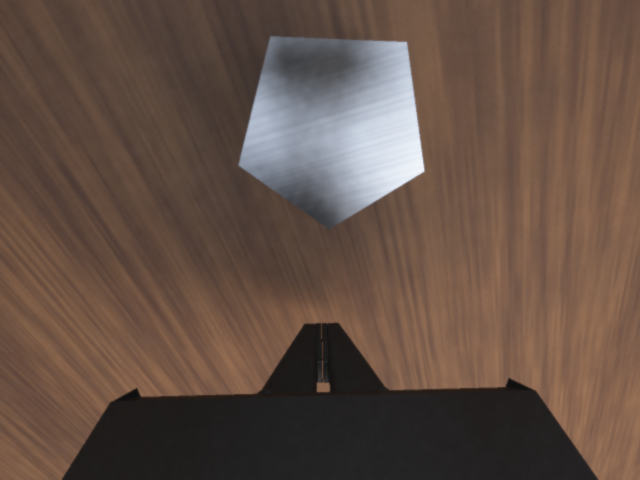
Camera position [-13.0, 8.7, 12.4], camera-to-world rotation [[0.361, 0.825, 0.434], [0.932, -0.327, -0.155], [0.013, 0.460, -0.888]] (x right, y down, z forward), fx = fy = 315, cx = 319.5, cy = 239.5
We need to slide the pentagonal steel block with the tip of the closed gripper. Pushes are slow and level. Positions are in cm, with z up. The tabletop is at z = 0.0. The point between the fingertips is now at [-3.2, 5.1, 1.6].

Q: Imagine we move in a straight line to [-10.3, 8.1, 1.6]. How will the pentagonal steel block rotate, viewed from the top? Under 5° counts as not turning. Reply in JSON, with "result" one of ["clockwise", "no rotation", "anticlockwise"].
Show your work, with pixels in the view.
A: The push goes from [321, 332] to [327, 165].
In the view, it goes mostly up.
The center of mass is at [330, 127].
The push's line passes through the center of mass.
Pushing up, through the center of mass, slides it with almost no turn.
Answer: {"result": "no rotation"}

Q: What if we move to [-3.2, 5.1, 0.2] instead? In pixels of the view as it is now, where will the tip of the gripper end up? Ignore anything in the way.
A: [321, 312]
